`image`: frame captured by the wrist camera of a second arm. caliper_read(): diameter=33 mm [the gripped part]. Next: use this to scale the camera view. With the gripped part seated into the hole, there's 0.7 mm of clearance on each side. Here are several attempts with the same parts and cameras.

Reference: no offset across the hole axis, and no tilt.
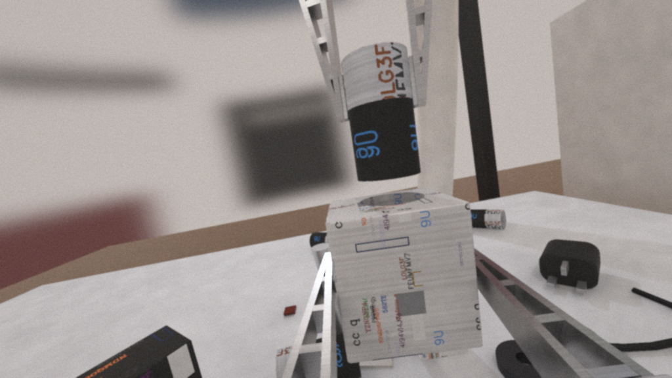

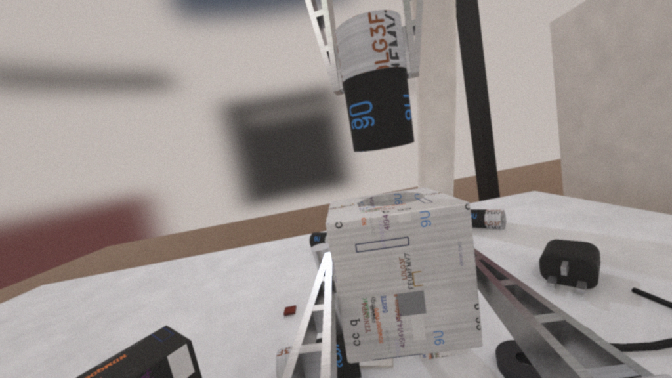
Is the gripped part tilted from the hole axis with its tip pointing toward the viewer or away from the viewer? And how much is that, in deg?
away, 5 degrees

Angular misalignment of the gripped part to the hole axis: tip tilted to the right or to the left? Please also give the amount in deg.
0 degrees

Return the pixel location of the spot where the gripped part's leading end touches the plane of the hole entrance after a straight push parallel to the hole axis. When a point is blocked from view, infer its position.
(389, 196)

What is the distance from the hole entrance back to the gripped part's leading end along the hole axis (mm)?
28 mm

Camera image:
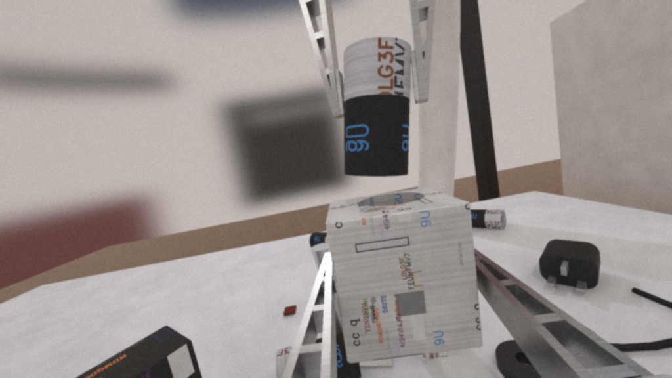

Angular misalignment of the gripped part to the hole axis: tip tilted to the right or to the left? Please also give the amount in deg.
left, 8 degrees

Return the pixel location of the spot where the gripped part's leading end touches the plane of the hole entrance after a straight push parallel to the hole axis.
(379, 201)

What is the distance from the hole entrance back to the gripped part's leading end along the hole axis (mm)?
14 mm

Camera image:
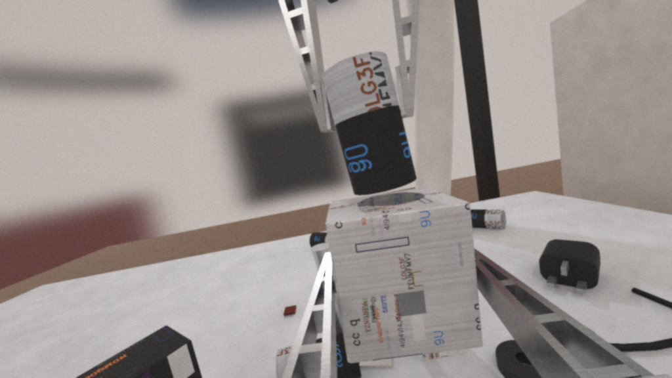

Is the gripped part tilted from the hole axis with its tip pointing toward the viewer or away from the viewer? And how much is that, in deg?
away, 2 degrees

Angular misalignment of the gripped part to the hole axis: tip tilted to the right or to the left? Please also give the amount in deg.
right, 7 degrees

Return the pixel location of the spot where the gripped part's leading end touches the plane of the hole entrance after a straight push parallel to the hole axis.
(386, 200)

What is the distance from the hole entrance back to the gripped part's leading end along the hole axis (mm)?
8 mm

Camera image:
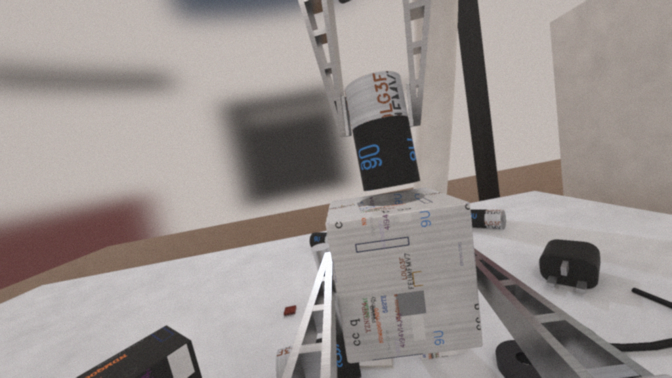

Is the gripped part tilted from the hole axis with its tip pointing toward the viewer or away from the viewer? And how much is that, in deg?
toward, 7 degrees

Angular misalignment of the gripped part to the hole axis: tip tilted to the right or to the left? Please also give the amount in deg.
right, 3 degrees

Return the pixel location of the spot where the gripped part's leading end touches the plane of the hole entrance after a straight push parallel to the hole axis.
(392, 194)

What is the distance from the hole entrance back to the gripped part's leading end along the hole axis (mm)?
5 mm

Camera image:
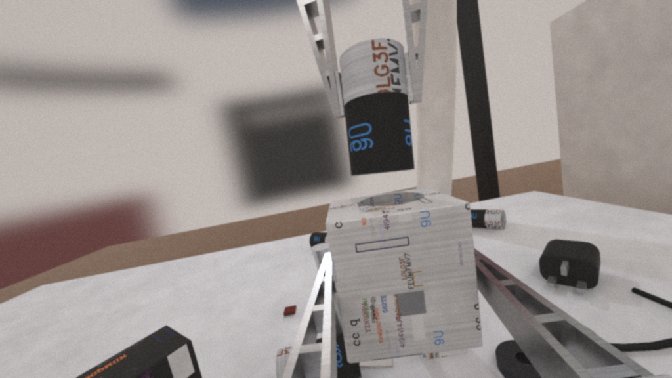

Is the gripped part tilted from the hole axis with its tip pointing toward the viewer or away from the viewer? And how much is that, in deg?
toward, 5 degrees

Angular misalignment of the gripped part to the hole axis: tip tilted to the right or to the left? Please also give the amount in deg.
left, 2 degrees

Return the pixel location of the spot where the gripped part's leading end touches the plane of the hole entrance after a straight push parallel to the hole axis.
(385, 199)

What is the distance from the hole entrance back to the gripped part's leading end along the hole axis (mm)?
15 mm
